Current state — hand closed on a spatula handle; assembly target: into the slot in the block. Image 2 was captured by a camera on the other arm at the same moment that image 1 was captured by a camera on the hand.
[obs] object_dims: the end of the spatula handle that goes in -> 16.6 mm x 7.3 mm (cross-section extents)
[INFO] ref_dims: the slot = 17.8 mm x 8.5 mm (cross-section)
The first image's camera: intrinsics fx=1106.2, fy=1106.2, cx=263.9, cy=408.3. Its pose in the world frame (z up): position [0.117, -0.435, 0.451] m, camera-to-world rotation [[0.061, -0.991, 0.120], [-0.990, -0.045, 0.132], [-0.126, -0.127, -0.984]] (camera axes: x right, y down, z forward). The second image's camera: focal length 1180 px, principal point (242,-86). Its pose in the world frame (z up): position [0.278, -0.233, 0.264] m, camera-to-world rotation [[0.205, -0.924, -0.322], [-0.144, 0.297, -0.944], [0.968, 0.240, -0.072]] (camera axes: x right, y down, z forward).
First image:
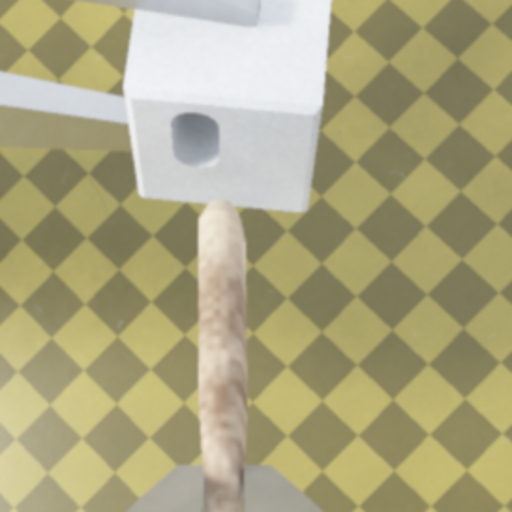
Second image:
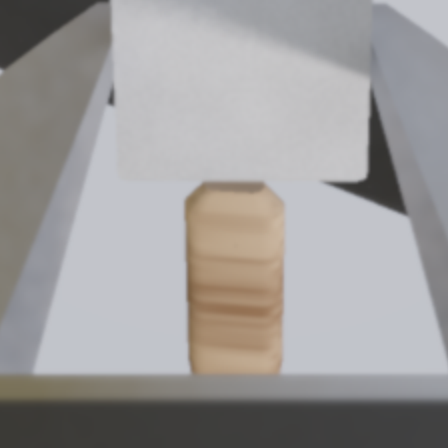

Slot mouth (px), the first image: (195,141)
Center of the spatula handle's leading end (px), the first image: (222,213)
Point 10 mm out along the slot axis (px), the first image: (189,190)
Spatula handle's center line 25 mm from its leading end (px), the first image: (223,341)
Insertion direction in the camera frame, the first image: [0.09, -0.94, 0.32]
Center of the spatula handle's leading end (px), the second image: (234,184)
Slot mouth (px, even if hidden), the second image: (276,144)
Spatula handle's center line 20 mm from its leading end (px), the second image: (234,282)
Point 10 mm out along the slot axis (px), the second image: (275,201)
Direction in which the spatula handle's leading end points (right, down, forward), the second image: [0.00, -0.92, -0.40]
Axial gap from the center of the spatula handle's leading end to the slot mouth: 10.3 mm
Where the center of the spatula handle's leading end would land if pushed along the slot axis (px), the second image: (234,127)
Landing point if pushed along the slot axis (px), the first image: (228,163)
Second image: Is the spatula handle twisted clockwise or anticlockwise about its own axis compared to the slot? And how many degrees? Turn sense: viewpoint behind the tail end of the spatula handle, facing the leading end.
6.5° anticlockwise
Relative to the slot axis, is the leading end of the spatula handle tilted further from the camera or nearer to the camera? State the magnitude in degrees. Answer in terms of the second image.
5.9° nearer
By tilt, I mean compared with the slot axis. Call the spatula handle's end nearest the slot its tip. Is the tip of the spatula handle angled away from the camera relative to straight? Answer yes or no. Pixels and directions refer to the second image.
no
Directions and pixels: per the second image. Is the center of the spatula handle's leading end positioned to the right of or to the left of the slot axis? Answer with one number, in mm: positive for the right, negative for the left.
-6.6
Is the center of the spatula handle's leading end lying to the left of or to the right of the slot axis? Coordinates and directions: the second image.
Left
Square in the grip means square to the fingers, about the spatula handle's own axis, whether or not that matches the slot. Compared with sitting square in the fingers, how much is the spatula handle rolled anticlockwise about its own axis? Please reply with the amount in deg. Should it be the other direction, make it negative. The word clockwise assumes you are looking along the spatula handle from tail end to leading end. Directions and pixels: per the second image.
6.5
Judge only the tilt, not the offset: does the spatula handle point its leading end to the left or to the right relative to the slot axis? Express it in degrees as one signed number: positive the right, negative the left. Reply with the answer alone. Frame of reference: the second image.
0.0
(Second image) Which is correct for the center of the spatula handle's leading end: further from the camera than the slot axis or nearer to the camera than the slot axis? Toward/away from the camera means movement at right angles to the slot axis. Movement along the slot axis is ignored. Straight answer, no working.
Further
